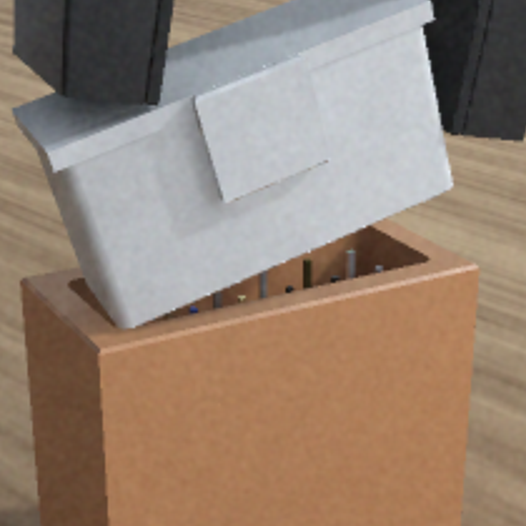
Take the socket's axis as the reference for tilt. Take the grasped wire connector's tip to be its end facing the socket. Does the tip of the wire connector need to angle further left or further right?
Further left

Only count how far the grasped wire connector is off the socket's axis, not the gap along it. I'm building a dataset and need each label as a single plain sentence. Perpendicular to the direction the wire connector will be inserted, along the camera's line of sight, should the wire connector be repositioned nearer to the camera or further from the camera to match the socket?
It should be repositioned further from the camera.

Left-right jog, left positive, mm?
2 mm

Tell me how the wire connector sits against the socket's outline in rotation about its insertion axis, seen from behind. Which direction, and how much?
Clockwise, 7 degrees

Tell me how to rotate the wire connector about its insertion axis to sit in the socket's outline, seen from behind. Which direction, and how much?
Counterclockwise, 7 degrees

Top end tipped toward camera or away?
toward
